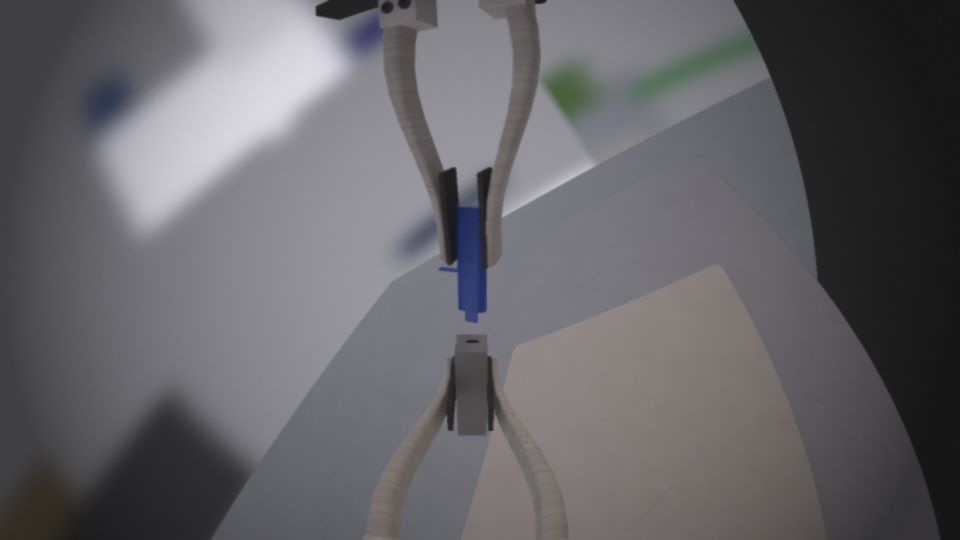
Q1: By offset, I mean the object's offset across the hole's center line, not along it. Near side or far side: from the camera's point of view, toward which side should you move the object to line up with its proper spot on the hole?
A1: Near side

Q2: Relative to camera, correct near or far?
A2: Near
